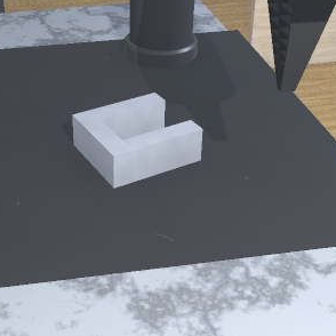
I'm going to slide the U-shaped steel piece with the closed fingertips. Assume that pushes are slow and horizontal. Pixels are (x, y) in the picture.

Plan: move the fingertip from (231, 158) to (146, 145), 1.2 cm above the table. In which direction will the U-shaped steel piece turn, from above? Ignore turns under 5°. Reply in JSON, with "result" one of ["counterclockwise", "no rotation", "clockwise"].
{"result": "counterclockwise"}
